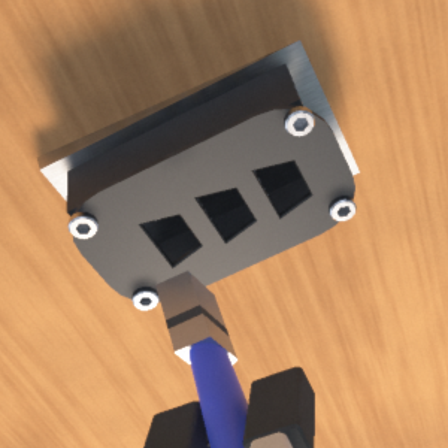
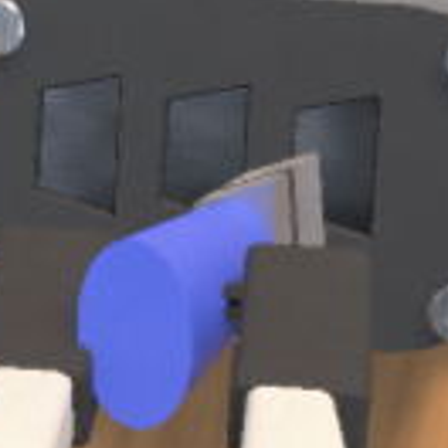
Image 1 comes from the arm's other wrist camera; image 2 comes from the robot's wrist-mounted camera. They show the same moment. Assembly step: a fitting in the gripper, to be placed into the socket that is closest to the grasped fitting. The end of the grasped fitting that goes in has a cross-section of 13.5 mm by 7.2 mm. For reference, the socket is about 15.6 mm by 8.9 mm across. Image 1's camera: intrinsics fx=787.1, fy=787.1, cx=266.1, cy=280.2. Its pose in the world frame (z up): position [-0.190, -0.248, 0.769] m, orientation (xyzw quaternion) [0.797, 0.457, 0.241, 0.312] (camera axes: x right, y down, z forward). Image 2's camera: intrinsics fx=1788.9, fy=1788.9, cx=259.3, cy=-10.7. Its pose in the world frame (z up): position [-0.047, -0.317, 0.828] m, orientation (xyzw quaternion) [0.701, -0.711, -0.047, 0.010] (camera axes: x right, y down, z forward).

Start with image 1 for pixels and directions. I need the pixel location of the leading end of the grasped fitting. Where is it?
(187, 290)

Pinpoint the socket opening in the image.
(173, 238)

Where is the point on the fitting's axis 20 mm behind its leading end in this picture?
(209, 358)

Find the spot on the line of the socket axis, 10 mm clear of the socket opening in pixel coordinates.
(177, 267)

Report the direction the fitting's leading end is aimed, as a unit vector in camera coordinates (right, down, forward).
[-0.28, -0.65, 0.71]

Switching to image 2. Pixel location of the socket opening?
(332, 164)

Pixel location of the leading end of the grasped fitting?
(288, 219)

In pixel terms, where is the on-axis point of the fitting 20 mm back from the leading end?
(236, 258)

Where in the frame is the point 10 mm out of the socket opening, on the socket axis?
(323, 180)

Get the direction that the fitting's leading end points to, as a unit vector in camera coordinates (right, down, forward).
[0.25, -0.05, 0.97]

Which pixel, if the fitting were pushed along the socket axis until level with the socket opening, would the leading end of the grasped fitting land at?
(310, 181)

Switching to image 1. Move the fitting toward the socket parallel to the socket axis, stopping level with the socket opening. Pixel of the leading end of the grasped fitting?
(178, 228)

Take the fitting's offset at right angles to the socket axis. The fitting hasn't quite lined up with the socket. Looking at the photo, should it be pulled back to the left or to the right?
It should be pulled back to the left.

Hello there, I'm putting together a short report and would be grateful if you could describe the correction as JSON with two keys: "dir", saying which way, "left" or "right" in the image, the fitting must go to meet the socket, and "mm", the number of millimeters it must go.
{"dir": "left", "mm": 1.4}

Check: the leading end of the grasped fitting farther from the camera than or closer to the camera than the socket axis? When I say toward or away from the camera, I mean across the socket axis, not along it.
closer

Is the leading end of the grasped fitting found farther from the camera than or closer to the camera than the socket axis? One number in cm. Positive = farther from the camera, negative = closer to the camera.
-0.28

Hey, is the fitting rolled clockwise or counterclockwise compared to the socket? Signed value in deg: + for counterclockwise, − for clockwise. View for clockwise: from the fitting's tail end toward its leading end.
8

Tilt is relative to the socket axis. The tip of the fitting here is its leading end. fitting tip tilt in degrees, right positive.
-6

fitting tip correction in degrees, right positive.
6

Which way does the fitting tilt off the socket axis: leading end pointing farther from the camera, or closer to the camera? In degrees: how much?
1° farther

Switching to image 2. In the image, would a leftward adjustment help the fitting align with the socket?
No

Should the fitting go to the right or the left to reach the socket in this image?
The right

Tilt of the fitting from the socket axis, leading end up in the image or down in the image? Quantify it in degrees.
1° down
